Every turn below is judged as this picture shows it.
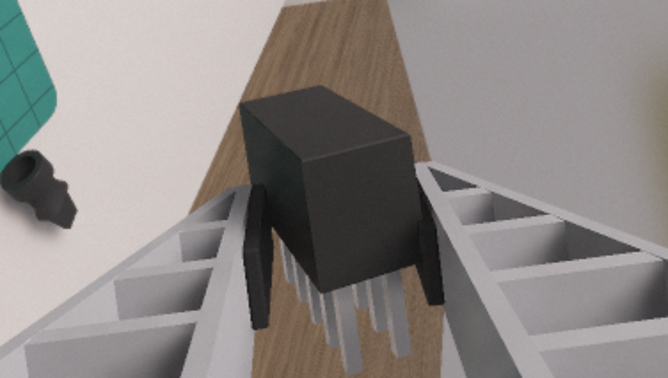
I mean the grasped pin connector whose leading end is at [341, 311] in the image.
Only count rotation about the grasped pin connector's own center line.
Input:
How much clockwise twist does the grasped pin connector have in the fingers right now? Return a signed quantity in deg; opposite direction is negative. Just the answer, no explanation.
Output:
-17

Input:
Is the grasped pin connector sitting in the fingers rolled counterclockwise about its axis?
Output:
yes
